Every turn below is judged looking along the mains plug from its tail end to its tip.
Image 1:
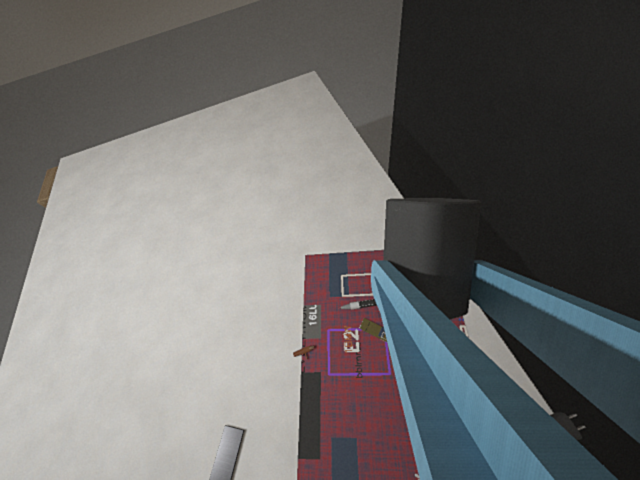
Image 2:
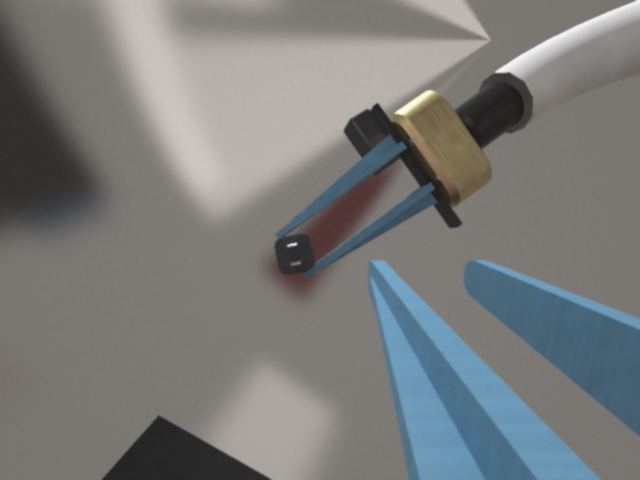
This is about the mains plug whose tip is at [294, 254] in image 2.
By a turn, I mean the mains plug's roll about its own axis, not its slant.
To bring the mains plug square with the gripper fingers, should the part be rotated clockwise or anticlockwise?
clockwise
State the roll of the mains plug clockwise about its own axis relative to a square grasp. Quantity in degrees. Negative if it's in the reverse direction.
-24
